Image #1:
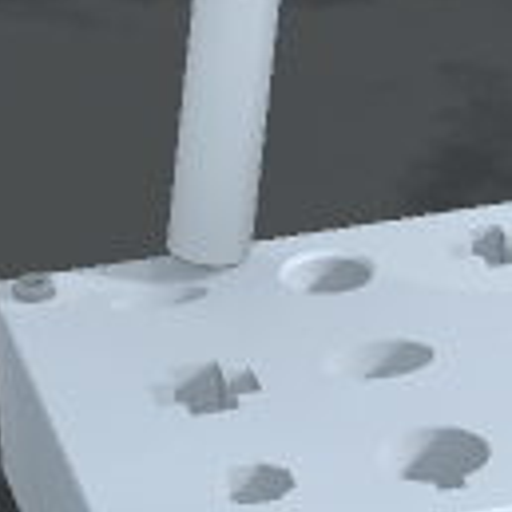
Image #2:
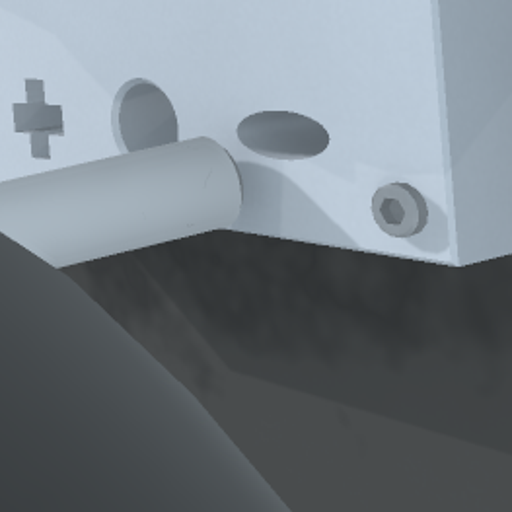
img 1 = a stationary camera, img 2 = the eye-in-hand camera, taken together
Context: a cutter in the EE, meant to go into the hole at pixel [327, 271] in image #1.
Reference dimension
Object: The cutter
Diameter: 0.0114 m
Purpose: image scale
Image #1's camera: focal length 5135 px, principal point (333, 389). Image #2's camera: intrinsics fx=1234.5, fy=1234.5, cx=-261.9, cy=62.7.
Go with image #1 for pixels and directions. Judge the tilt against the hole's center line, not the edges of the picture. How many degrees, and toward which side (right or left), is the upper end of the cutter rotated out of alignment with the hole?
9.3° to the right

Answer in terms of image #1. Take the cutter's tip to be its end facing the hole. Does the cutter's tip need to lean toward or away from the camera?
It needs to lean away from the camera.

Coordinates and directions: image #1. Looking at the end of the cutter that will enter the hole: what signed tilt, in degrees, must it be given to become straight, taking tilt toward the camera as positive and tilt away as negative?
-6.8°

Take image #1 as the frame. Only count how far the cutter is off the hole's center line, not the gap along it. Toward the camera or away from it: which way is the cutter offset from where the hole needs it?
Away

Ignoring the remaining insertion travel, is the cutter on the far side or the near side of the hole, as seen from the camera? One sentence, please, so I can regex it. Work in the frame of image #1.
It is on the far side.

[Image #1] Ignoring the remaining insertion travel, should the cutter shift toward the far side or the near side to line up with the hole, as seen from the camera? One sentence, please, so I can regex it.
It should shift toward the near side.

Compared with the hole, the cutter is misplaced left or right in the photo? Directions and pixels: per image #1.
Left

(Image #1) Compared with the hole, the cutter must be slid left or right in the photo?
Right
